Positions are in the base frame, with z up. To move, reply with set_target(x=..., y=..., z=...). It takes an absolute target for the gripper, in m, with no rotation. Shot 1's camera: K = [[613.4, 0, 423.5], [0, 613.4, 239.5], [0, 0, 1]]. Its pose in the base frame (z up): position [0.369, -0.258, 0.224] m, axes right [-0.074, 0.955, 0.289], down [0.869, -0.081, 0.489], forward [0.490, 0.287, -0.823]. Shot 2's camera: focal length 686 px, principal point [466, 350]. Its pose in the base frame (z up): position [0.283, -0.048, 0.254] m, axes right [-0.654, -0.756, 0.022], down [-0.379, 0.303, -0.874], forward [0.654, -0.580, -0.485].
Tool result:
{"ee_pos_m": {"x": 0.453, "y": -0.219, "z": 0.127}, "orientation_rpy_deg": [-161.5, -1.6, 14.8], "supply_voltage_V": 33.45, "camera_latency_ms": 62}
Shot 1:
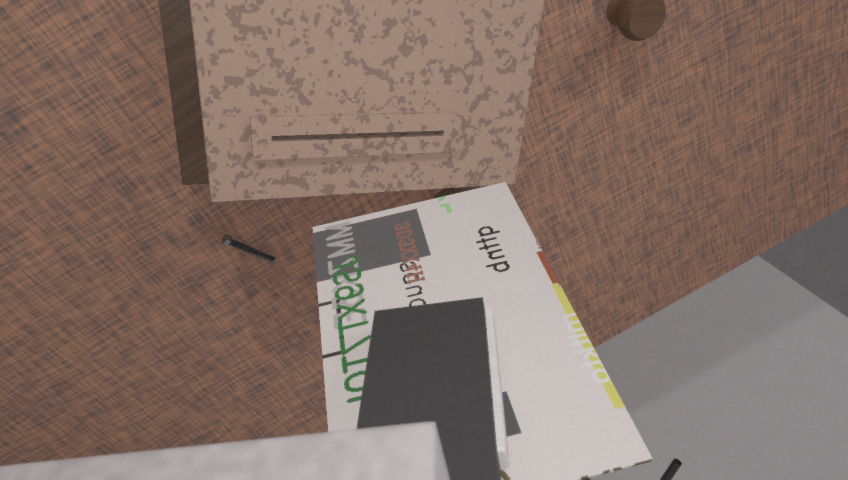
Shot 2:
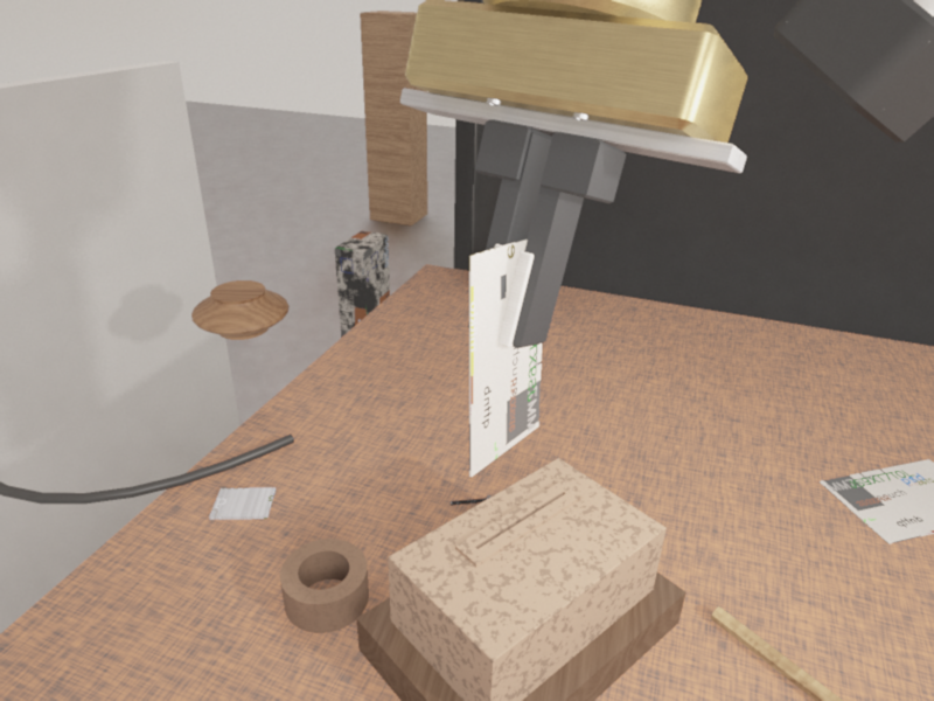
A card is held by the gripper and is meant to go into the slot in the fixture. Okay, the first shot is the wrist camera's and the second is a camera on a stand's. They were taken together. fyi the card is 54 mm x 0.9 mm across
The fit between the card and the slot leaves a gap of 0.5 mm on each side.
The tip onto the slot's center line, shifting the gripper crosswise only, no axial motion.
set_target(x=0.446, y=-0.225, z=0.127)
